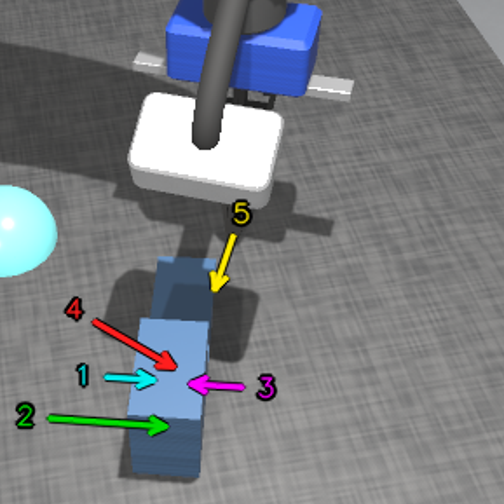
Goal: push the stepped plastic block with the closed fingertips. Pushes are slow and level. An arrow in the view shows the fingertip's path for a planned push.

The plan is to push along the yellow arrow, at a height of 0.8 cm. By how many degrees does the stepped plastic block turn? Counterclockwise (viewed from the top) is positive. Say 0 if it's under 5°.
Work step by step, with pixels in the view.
The push goes from (233, 236) to (214, 288).
In the view, it goes mostly down.
The center of mass is at (173, 375). Projected to the push's height, it's at (173, 390).
The push's line passes through the center of mass.
Pushing down, through the center of mass, slides it with almost no turn.
Answer: 0
